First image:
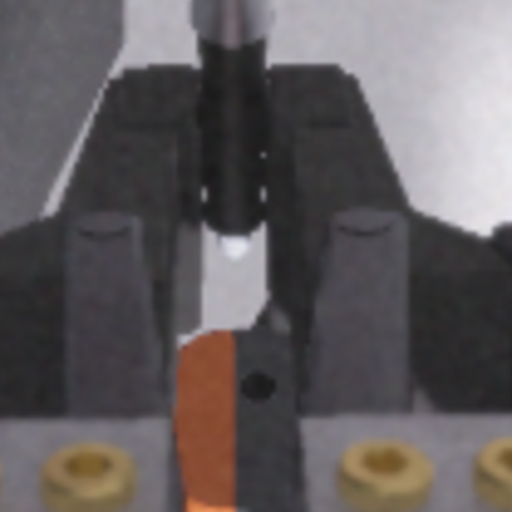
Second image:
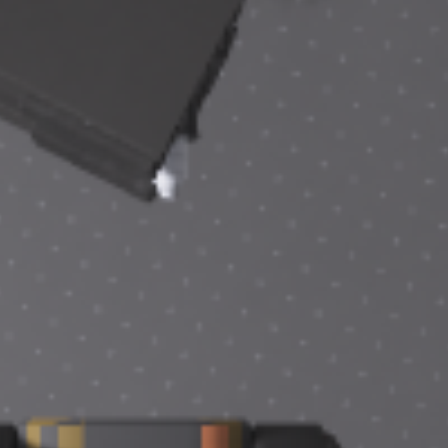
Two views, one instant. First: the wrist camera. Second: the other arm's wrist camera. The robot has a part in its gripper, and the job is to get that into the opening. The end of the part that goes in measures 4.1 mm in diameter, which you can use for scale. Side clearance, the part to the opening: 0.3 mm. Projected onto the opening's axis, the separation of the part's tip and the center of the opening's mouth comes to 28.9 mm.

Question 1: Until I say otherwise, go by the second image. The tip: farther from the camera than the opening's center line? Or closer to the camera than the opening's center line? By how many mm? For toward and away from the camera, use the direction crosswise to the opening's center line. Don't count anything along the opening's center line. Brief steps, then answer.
The second image: tip at (169, 197), opening at (170, 419)
The first image: tip at (234, 253), opening at (257, 385)
Let g be the gap along the axis, d the offset away from the second image's camera, and s the offset to the right in the second image
s ≈ -0.2 mm
In the second image it looks 28.9 mm out along the axis: 1.0 g = 28.9
In the first image it looks -3.0 mm across the axis (right is positive): -1.0 d = -3.0
Solving: g = 28.9 mm, d = 3.0 mm
So: 3.0 mm farther
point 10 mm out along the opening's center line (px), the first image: (258, 342)
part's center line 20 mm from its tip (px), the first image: (233, 142)
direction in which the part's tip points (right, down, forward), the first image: [0.00, 0.69, 0.72]
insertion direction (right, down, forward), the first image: [0.00, 0.69, 0.72]
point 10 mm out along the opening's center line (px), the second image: (170, 341)
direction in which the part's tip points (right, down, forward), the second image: [0.00, 1.00, 0.05]
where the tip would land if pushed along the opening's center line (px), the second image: (169, 419)
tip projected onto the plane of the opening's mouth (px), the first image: (235, 386)

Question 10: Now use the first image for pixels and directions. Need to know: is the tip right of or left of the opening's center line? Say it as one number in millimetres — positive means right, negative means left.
-3.0

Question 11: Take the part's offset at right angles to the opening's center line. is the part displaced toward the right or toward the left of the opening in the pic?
toward the left
